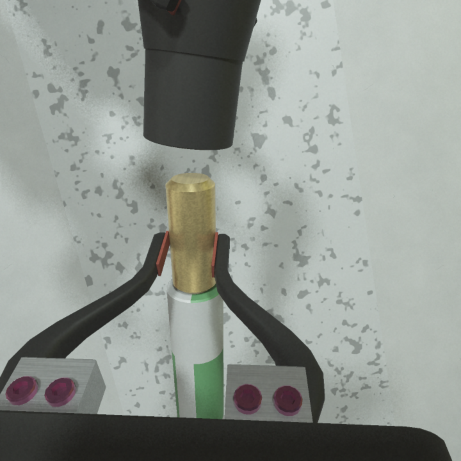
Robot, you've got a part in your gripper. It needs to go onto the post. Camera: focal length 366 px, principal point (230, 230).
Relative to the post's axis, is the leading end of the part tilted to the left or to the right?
left
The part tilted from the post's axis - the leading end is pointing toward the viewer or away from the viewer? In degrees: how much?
0°
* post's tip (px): (190, 178)
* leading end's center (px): (188, 139)
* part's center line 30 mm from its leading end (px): (196, 30)
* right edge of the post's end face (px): (208, 177)
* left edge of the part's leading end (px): (143, 135)
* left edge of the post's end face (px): (171, 178)
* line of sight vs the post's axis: 73°
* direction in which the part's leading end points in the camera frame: [-0.12, 0.91, 0.40]
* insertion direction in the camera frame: [0.00, 0.91, 0.42]
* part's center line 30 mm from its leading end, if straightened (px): (183, 29)
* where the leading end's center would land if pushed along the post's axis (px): (190, 178)
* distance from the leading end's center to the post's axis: 0.0 mm
